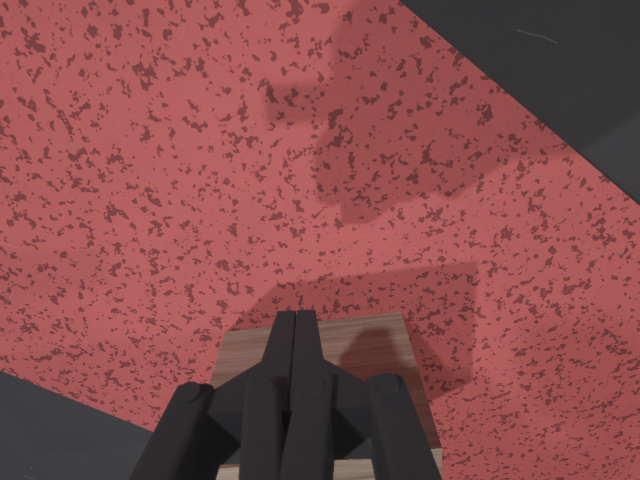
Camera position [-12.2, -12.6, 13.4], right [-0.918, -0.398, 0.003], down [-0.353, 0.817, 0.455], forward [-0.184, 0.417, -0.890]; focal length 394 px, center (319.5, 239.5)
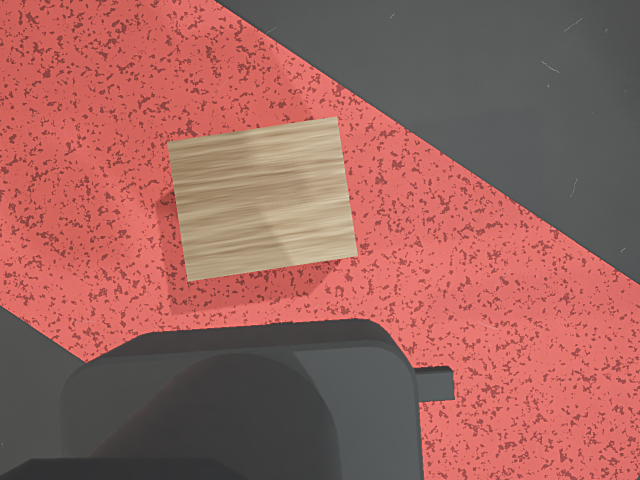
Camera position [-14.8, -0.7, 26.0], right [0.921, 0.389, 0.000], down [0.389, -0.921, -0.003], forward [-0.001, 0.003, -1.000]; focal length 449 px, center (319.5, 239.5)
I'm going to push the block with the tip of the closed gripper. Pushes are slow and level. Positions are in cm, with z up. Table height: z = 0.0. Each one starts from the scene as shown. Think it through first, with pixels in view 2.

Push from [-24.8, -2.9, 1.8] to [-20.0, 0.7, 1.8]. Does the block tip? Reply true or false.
Center of mass: [270, 204]
Path: [133, 206] to [240, 178]
The push is 1.8 cm up, and the edge of the base is 3.8 cm past the center of mass.
Tipping takes table friction over about 2.1, and most tables have less.
Answer: false

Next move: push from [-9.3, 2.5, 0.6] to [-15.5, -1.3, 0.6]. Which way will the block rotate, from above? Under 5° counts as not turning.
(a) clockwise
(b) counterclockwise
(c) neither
Center of mass: [270, 204]
Path: [431, 227] to [303, 246]
Looking along the push, its line passes 2.4 cm left of the center of mass.
Pushing on the left turns it clockwise.
Answer: a

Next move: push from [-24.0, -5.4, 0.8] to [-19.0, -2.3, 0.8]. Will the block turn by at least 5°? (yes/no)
Center of mass: [270, 204]
Path: [135, 254] to [239, 238]
Looking along the push, its line passes 1.4 cm right of the center of mass.
Pushing on the right turns it counterclockwise.
Answer: yes

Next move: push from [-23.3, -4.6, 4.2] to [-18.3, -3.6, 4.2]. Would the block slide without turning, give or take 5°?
Center of mass: [270, 204]
Path: [126, 247] to [229, 268]
Looking along the push, its line passes 3.5 cm right of the center of mass.
Pushing on the right turns it counterclockwise.
Answer: No.

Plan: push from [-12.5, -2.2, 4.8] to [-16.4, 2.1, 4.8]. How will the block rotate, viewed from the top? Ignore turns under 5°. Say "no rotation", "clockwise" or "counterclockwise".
Center of mass: [270, 204]
Path: [352, 289] to [311, 173]
Looking along the push, its line passes 2.5 cm right of the center of mass.
Pushing on the right turns it counterclockwise.
Answer: counterclockwise
